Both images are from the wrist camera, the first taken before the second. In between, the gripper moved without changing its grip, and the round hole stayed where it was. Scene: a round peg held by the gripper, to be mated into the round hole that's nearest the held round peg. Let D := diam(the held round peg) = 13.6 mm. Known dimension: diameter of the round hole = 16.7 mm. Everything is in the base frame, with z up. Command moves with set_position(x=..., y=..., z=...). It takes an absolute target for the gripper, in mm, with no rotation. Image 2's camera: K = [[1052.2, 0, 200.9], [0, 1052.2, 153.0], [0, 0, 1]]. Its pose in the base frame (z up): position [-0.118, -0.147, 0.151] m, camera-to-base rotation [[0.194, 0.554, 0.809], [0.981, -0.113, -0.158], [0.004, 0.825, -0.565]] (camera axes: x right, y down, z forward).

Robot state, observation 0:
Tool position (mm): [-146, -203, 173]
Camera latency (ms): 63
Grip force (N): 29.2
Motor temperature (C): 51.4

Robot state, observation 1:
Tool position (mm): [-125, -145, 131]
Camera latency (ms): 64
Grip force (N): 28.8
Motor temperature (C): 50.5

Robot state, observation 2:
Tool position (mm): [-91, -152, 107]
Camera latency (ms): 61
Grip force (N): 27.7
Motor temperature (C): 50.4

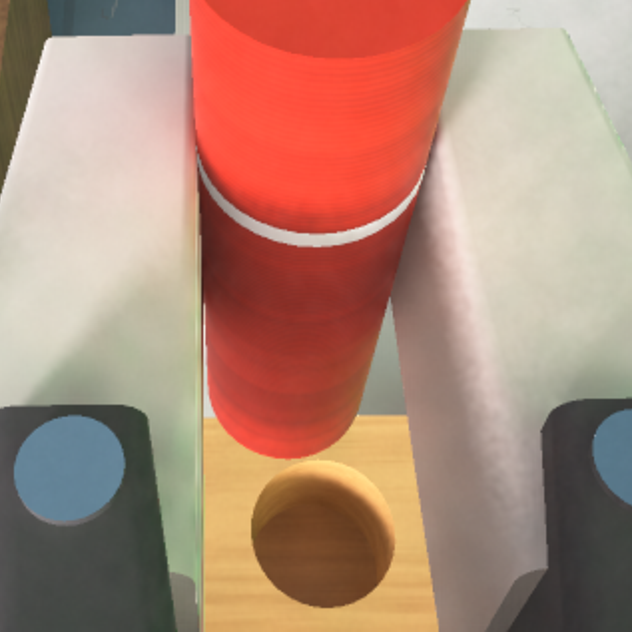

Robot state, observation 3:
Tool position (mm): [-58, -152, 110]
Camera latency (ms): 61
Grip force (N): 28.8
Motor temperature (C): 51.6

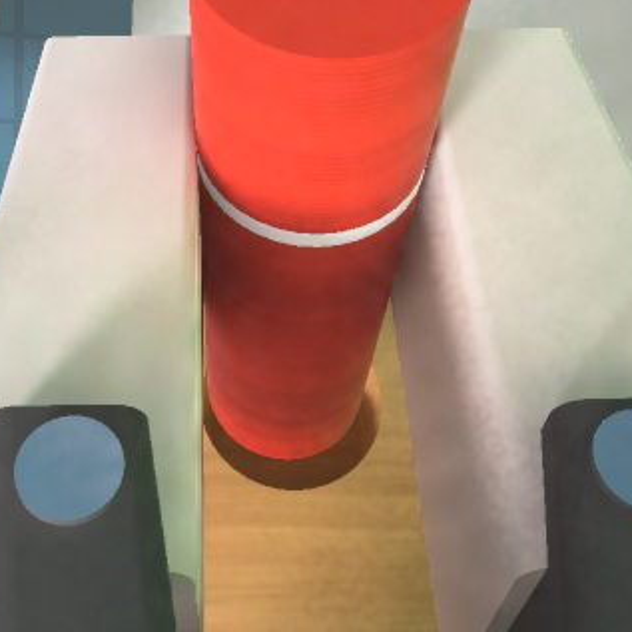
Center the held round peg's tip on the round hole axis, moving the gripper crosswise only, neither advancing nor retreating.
set_position(x=-58, y=-151, z=110)
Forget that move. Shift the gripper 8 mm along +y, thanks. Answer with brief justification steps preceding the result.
Now at [-58, -152, 110]
Move by [0, 8, 0]
x: -58 + 0 = -58
y: -152 + 8 = -144
z: 110 + 0 = 110
Answer: set_position(x=-58, y=-144, z=110)
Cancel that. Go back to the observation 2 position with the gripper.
set_position(x=-91, y=-152, z=107)
